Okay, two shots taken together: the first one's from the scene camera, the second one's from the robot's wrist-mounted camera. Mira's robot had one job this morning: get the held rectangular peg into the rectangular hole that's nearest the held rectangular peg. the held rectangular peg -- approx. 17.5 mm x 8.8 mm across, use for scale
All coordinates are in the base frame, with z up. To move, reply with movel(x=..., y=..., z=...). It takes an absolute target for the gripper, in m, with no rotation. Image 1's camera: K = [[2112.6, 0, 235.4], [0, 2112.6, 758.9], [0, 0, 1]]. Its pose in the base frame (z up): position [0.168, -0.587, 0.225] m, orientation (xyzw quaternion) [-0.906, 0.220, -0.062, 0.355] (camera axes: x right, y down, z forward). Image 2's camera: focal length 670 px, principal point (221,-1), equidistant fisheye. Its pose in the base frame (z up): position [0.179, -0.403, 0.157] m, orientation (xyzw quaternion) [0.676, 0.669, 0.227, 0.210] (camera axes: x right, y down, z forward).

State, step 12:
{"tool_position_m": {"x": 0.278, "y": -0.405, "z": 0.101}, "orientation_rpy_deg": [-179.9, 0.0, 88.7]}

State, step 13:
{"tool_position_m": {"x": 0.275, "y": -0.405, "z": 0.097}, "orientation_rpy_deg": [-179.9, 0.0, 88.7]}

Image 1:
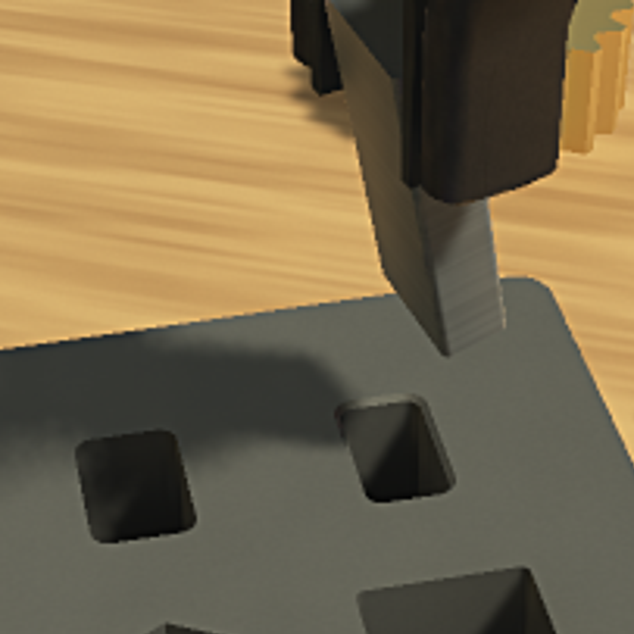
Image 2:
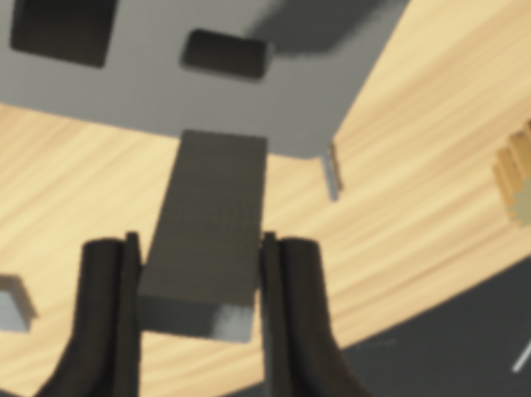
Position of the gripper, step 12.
{"x": 0.278, "y": -0.405, "z": 0.101}
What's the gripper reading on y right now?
-0.405
